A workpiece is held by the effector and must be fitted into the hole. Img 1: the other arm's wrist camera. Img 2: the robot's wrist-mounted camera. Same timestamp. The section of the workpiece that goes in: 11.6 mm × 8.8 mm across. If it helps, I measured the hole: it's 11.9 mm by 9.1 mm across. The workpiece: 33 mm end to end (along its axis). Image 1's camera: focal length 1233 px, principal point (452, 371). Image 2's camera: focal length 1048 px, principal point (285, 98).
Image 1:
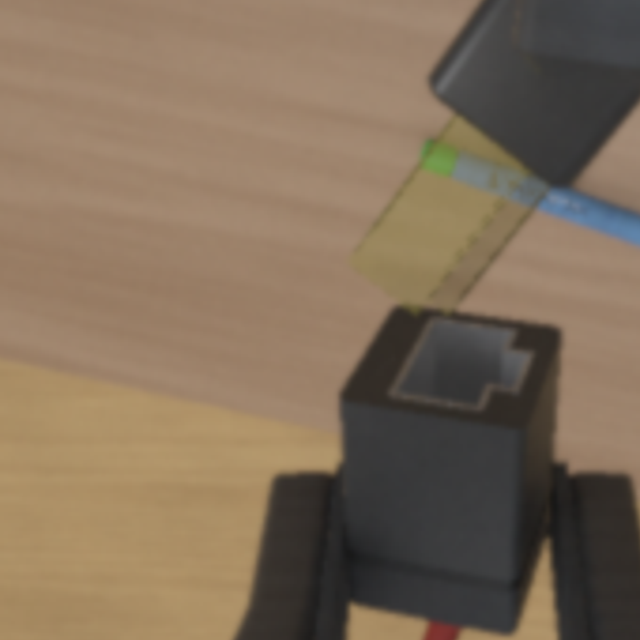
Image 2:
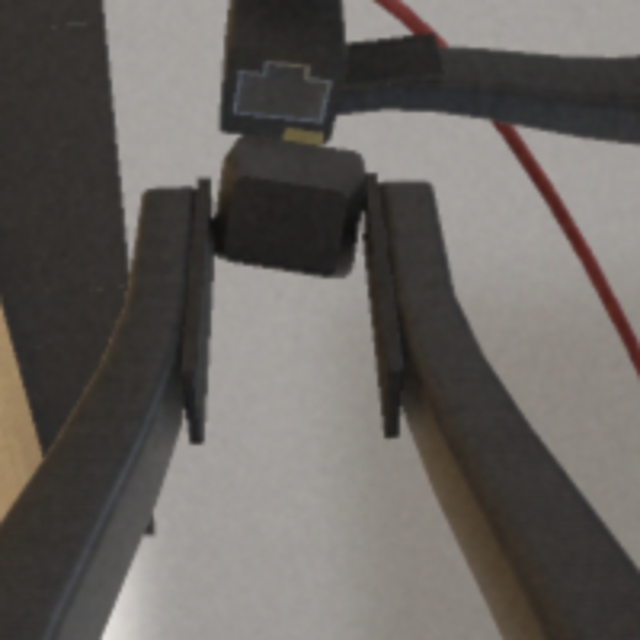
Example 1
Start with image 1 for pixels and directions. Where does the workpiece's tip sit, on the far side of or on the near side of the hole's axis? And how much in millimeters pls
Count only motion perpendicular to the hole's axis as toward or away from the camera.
near side, 1.8 mm
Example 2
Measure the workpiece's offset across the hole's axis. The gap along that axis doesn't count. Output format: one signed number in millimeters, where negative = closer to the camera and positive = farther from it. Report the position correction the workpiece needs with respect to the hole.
1.8
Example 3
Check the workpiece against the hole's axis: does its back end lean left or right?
right
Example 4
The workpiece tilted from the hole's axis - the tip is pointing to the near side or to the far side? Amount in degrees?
far side, 1°
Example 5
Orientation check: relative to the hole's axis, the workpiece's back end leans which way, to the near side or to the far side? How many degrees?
near side, 1°
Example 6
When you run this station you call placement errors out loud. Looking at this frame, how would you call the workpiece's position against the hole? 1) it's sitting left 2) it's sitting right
1
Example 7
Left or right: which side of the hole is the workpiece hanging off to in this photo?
left
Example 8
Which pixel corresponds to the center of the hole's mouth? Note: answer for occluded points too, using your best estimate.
(455, 361)
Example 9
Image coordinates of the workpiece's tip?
(399, 264)
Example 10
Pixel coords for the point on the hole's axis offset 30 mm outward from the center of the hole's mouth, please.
(459, 9)
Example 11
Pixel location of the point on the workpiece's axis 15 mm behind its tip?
(510, 116)
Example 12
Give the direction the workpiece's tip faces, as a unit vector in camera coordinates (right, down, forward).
[-0.57, 0.68, 0.46]
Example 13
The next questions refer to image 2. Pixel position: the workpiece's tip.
(299, 170)
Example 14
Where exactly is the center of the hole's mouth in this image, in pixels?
(281, 97)
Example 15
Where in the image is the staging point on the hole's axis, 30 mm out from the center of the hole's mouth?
(281, 260)
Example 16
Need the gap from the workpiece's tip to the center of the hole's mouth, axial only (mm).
10.3 mm
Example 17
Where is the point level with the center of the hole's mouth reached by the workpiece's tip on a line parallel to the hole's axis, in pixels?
(298, 120)
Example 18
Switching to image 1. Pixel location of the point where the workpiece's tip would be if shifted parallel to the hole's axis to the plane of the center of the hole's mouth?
(401, 373)
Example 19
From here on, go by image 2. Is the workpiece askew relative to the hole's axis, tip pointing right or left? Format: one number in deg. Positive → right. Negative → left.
3
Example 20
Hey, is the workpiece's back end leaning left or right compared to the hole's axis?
left
